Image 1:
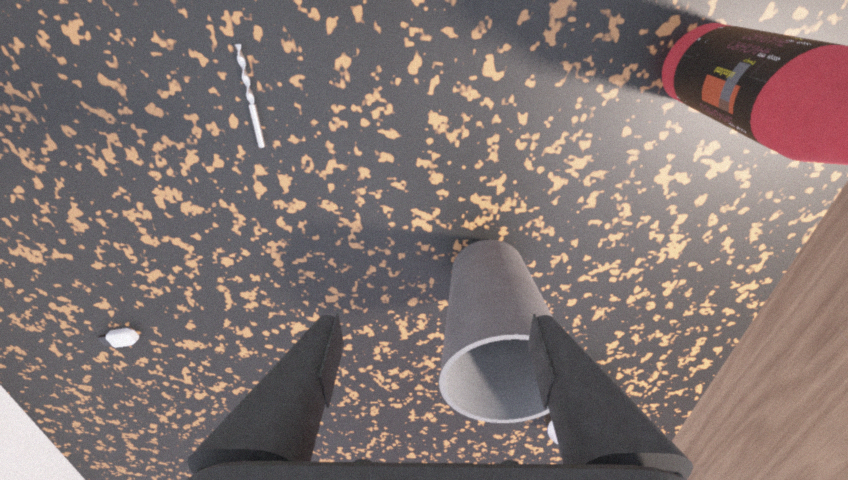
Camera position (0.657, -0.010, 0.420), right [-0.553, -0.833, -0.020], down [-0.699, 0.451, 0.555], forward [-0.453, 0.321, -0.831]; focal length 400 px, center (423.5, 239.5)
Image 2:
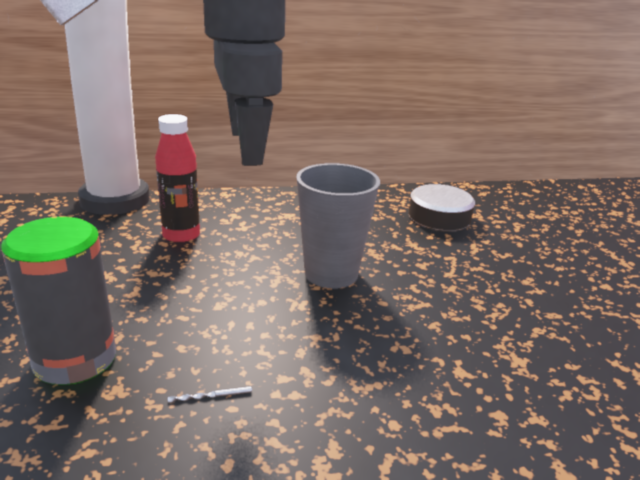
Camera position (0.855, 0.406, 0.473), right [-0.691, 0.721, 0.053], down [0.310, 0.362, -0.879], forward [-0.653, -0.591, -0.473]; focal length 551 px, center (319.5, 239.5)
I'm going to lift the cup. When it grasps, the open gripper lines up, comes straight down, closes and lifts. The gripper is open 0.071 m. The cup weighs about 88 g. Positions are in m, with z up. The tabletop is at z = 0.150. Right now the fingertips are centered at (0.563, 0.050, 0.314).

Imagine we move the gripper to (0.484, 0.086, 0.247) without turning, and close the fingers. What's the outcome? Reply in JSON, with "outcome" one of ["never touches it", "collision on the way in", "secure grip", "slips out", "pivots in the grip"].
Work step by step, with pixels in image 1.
Open fingertips: (398, 346) and (510, 346)
Their height above the table: 0.097 m
Way in: clear.
The fingers overlap it by 0.017 m from their tips.
Width at the pads: 0.010 m
Once gripped, the pads press on it about 10° from head-on.
Weight: about 88 g
Center of mass: (495, 314), 0.040 m horizontally from the middle of where it's gripped
The pads can hold that.
Answer: {"outcome": "secure grip"}
